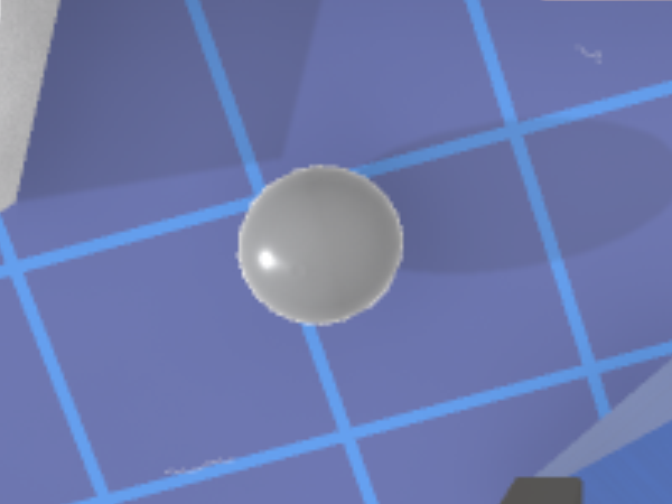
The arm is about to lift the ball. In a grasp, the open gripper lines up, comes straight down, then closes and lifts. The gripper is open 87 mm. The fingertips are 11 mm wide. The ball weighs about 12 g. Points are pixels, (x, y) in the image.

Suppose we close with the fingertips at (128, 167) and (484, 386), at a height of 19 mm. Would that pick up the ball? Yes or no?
Yes
